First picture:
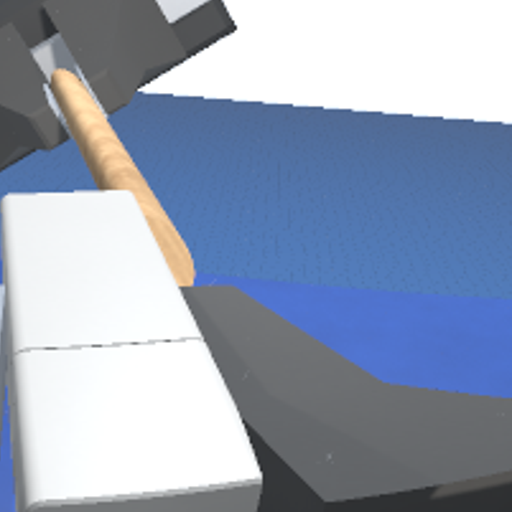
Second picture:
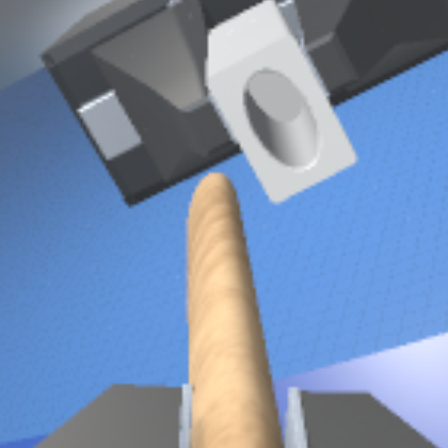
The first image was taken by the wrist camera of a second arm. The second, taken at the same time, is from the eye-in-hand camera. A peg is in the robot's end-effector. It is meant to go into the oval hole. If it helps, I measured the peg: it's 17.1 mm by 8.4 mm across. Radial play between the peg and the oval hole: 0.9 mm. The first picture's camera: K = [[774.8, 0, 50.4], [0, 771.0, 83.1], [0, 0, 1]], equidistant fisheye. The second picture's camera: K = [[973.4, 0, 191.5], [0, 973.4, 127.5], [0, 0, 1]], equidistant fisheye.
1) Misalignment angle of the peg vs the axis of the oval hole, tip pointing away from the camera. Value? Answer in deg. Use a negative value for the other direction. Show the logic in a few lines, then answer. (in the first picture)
Tip at (161, 257)
50 mm back along its center line: (99, 145)
If it were straight, that would be at (110, 151)
The difference has a component of 9.0 px closer to the camera
At about 4.3 px/mm, that's 9.0 / 4.3 = 2.1 mm
Its rear end leans asin(2.1 / 50) = 2° that way, so its tip points farther from the camera
Answer: 2

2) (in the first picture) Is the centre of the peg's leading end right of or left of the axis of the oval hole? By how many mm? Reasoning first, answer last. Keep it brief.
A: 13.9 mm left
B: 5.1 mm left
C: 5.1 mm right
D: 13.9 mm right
Tip at (161, 257), oval hole at (67, 280)
Gap along the axis ≈ 16.0 mm
Pushed straight in, it lands at (186, 309)
Its miss has a component of 102.7 px right
Scale that way ≈ 7.41 px/mm
Offset = 102.7 / 7.41 = 13.9 mm
Answer: D

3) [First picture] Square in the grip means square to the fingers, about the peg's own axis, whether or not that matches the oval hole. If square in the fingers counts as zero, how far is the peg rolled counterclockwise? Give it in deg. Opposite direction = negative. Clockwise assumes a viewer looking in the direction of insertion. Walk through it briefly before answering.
Across its tip, its midline runs from (138, 271) to (184, 243)
Square in the fingers, that would run from (138, 270) to (184, 243)
So it's rolled about 1° clockwise
Answer: -1

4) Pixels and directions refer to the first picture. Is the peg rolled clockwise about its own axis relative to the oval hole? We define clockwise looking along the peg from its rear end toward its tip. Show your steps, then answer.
Across its tip, its midline runs from (138, 271) to (184, 243)
Matched to the oval hole, that would run from (135, 259) to (187, 254)
So it's rolled about 32° clockwise
Answer: Yes

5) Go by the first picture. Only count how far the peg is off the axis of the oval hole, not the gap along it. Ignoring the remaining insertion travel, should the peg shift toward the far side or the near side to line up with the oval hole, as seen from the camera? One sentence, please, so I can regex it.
It should shift toward the near side.

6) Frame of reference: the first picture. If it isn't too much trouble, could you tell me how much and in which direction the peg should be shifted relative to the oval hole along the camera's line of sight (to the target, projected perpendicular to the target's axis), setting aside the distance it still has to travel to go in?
10.8 mm toward the camera

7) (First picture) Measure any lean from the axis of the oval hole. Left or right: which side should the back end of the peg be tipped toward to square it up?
Right

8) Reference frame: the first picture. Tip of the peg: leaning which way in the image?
Right
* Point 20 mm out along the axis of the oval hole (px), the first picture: (53, 218)
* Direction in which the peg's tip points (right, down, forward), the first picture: [0.14, 0.28, -0.95]
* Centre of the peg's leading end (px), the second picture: (213, 223)
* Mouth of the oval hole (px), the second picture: (282, 121)
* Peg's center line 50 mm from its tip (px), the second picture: (226, 356)
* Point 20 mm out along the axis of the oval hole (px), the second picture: (291, 152)
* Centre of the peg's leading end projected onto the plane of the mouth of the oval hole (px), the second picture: (214, 192)

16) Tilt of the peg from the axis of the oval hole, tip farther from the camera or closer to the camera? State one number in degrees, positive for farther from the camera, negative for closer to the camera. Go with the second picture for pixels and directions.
3
